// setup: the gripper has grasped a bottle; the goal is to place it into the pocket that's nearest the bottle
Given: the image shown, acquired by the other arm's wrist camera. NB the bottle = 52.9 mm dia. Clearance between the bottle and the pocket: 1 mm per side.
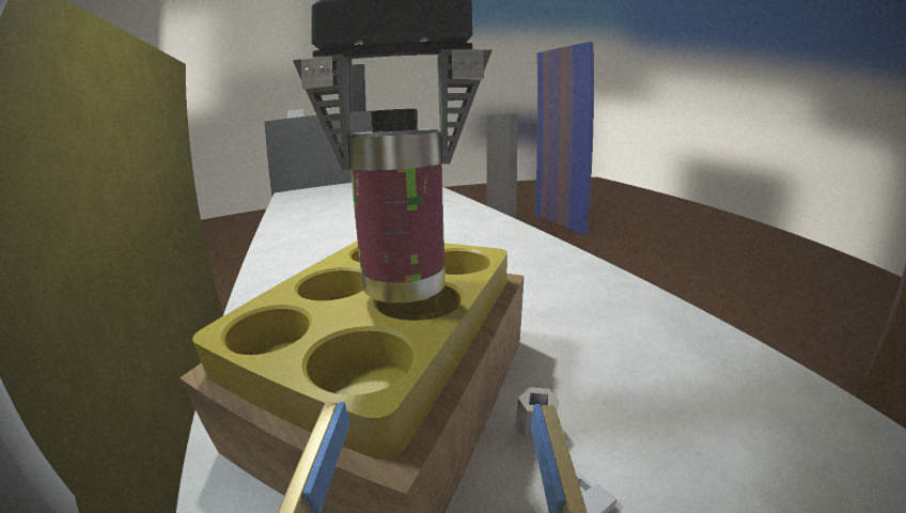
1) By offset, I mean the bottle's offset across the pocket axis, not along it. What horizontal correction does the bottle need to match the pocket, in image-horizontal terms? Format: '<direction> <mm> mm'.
right 8.6 mm
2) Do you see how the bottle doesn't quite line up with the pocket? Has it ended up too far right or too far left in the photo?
It's ended up too far left.
